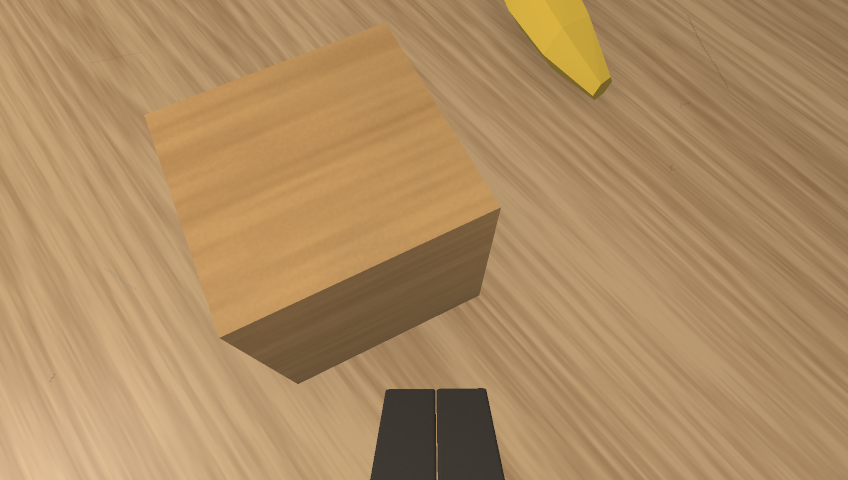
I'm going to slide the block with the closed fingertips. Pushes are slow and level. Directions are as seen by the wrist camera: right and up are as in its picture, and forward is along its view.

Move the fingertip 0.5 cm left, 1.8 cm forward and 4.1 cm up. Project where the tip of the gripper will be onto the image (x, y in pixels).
[411, 201]

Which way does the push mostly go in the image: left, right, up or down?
up

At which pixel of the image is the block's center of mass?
[337, 219]

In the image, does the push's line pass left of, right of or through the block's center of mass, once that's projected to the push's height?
Right of it

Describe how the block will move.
It slides, and turns counterclockwise by about 20° (seen from above).

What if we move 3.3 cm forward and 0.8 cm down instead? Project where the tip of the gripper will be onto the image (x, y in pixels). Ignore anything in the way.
[433, 397]

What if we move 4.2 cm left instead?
[222, 405]

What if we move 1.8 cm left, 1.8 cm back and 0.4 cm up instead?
[327, 416]
